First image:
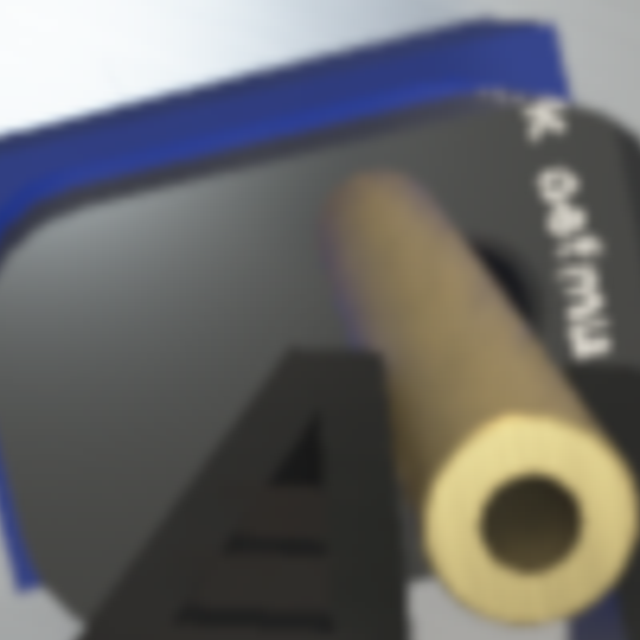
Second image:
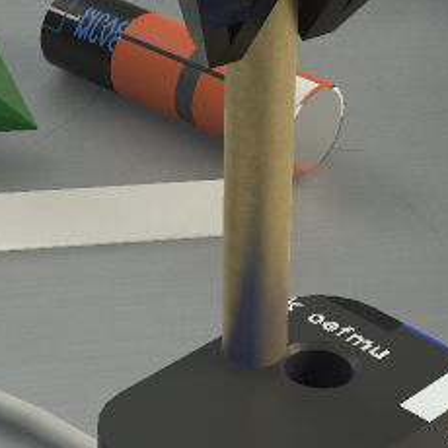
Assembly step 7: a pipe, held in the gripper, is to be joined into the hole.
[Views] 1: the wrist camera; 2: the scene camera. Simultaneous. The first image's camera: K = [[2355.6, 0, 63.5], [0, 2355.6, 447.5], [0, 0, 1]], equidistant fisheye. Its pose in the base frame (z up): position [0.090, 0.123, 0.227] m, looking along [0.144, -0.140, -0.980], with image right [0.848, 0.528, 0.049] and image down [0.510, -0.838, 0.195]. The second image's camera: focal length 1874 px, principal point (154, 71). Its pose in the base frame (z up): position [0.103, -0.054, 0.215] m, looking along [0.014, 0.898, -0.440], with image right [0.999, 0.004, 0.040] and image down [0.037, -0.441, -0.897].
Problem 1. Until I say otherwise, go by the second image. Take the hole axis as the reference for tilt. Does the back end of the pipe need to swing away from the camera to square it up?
Yes
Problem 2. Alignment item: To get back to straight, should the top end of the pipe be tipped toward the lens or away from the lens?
The top end should be tipped 6° away from the lens.
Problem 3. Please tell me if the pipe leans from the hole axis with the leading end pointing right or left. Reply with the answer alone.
Right
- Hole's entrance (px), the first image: (468, 313)
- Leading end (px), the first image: (379, 233)
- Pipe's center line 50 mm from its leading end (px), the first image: (495, 454)
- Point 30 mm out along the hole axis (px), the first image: (607, 404)
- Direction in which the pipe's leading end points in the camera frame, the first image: [0.04, -0.25, 0.97]
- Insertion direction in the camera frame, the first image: [-0.05, -0.19, 0.98]
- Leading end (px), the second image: (254, 346)
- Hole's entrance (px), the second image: (319, 364)
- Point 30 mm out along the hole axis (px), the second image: (341, 131)
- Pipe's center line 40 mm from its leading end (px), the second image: (261, 45)
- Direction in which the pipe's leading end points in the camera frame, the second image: [0.01, 0.85, 0.53]
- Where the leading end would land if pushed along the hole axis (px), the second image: (253, 356)
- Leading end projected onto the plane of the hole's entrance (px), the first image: (375, 231)
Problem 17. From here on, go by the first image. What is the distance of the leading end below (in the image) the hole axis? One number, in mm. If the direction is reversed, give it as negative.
-5
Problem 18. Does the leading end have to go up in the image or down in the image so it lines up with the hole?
Down
